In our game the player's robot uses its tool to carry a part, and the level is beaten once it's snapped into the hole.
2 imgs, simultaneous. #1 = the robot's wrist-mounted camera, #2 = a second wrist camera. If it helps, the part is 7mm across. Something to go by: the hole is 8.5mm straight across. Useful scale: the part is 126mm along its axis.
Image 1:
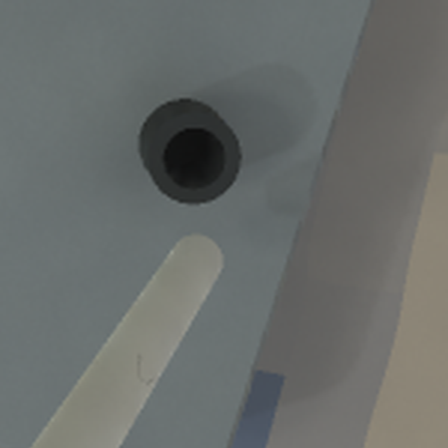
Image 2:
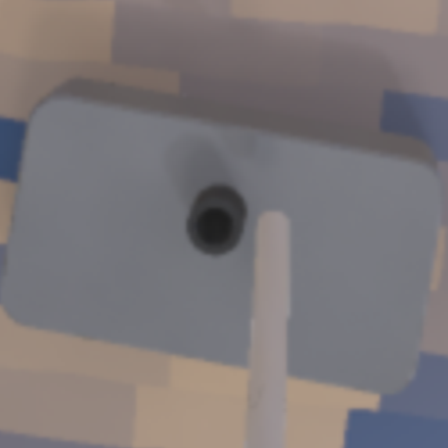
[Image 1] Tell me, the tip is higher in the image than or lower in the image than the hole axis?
lower

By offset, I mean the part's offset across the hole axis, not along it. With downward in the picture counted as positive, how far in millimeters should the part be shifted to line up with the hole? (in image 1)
-13 mm

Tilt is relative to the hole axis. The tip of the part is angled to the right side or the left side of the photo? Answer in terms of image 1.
It is angled to the right side.

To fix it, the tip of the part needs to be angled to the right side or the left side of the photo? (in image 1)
It needs to be angled to the left side.

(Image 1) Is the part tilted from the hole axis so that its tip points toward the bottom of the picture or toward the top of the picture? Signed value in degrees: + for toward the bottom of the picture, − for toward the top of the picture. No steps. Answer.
0
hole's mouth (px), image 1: (194, 158)
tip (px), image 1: (197, 259)
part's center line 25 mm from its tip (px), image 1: (164, 310)
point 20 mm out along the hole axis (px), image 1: (217, 191)
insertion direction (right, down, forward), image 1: [0.00, -0.13, 0.99]
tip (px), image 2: (273, 224)
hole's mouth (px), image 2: (214, 226)
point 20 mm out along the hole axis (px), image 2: (204, 257)
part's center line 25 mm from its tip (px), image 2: (270, 300)
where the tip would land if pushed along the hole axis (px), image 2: (273, 219)
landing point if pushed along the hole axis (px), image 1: (193, 253)

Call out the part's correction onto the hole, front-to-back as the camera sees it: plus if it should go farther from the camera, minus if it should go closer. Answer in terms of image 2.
+5 mm

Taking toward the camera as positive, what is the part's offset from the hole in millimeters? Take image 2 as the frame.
5 mm

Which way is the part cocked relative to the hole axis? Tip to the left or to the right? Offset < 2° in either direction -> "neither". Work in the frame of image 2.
left

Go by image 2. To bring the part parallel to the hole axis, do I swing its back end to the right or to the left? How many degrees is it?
left, 6°
